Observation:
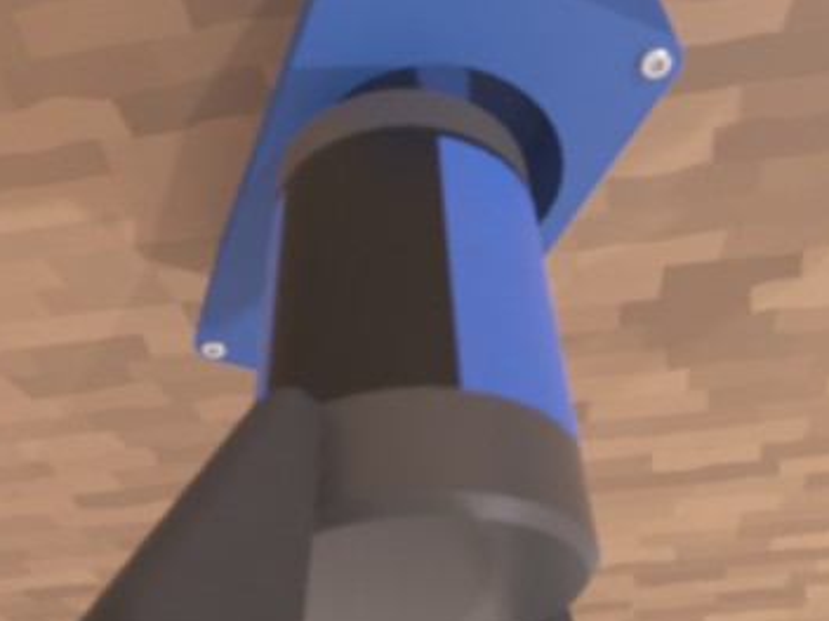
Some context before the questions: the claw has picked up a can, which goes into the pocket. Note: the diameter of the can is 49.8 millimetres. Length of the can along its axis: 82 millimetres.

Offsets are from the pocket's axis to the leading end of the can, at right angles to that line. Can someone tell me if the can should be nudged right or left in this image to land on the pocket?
It should be nudged right.
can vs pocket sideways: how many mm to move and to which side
6.8 mm, right
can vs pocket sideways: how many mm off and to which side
6.8 mm, left
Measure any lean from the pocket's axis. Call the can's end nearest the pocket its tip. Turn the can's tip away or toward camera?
away
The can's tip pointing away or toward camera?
toward
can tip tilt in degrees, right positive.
-2.9
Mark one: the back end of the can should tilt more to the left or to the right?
left
